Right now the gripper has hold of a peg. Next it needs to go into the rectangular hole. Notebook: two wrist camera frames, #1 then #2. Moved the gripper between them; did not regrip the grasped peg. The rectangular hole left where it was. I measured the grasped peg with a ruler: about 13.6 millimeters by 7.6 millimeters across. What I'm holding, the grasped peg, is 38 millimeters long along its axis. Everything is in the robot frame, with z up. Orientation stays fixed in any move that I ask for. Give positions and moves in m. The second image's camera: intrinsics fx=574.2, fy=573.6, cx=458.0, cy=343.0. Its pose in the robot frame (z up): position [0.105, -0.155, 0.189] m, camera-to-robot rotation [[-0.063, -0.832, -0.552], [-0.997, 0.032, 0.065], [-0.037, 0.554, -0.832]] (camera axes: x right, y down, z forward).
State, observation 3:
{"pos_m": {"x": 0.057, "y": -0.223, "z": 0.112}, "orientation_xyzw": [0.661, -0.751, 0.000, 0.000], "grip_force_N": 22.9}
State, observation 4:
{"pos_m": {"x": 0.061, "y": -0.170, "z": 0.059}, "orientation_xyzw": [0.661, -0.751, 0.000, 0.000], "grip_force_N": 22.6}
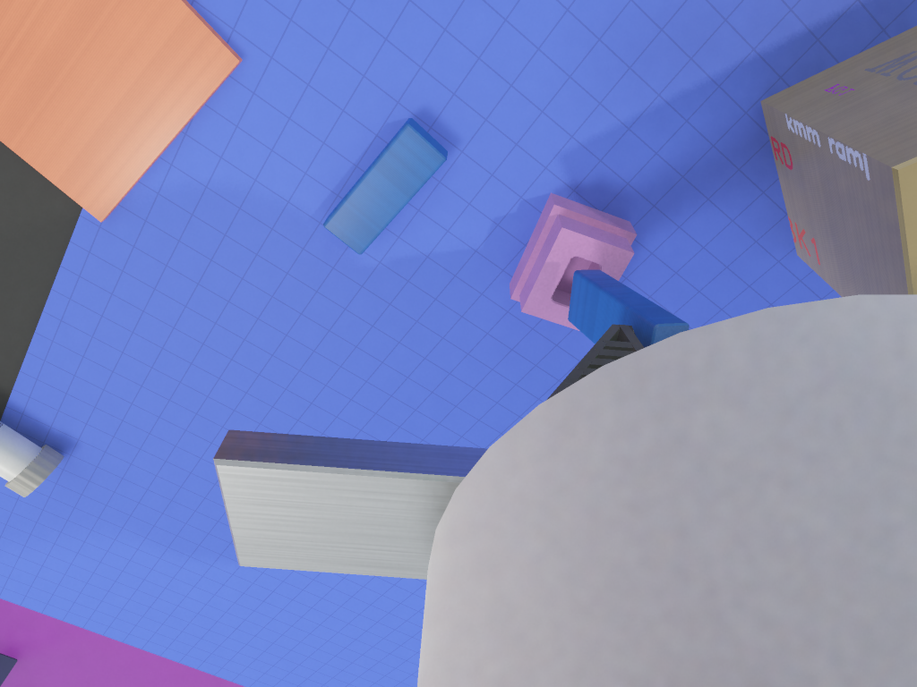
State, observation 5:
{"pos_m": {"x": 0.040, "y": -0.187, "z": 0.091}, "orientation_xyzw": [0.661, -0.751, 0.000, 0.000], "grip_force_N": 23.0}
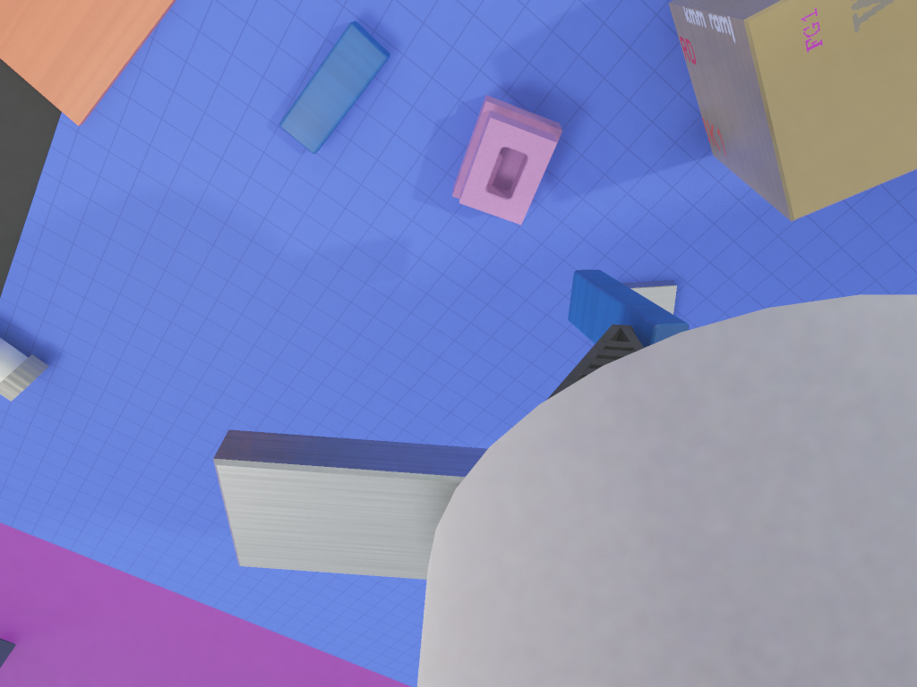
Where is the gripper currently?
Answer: {"x": 0.040, "y": -0.187, "z": 0.091}

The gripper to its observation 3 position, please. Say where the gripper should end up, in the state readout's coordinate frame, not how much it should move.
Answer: {"x": 0.057, "y": -0.223, "z": 0.112}
